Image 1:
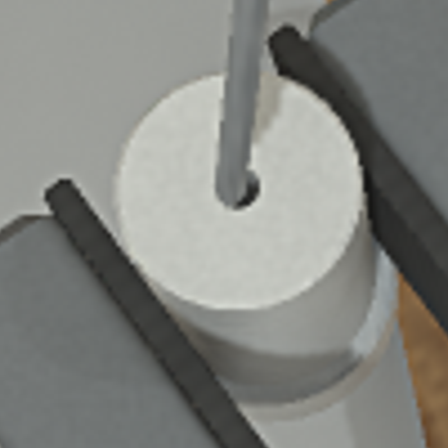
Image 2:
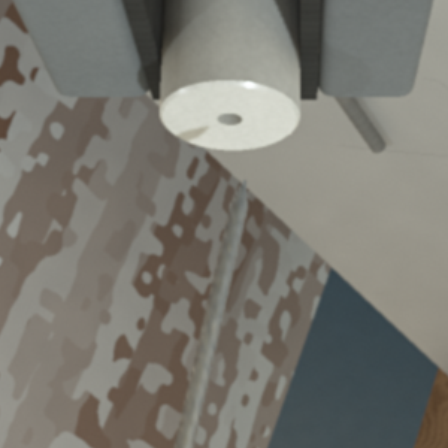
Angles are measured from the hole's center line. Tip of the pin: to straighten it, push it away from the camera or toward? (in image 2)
Away
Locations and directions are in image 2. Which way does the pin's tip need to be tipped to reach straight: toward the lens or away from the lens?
Away from the lens, by 5°.
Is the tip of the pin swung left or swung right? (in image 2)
It's swung right.
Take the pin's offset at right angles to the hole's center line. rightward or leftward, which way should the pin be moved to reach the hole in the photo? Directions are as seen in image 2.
leftward
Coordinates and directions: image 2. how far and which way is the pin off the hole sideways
1.9 mm right
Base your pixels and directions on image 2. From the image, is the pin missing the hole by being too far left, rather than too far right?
No
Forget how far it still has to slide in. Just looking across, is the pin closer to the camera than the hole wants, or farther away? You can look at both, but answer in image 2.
closer
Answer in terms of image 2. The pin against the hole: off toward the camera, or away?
toward the camera
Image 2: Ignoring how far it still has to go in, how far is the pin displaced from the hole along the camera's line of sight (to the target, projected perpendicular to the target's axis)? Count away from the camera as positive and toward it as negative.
-3.2 mm
